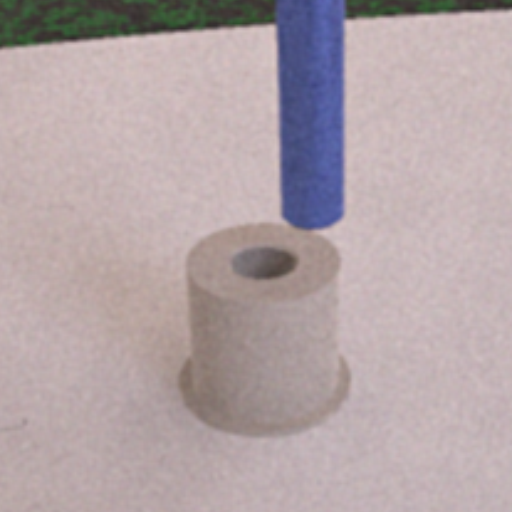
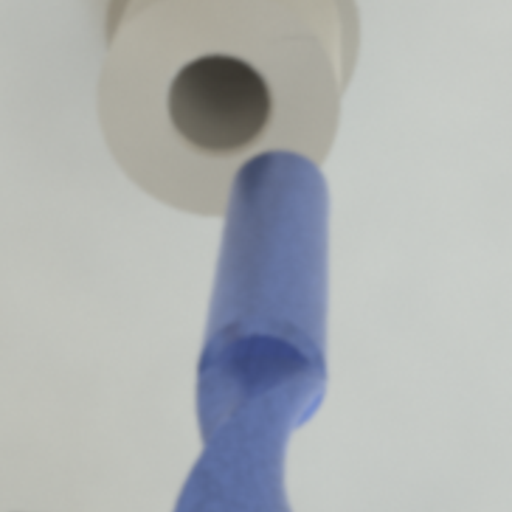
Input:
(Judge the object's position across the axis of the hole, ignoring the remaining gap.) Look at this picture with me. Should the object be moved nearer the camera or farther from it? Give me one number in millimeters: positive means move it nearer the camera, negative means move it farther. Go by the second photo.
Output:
+4 mm
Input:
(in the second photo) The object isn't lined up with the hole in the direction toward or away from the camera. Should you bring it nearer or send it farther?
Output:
Nearer
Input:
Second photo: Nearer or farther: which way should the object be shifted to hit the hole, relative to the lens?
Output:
Nearer
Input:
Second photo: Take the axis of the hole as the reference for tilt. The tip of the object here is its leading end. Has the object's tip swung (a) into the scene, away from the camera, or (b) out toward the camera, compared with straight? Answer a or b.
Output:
a
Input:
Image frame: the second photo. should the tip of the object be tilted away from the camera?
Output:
no
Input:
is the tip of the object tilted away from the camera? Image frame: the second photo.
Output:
yes
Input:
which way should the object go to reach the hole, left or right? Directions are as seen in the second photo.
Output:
left
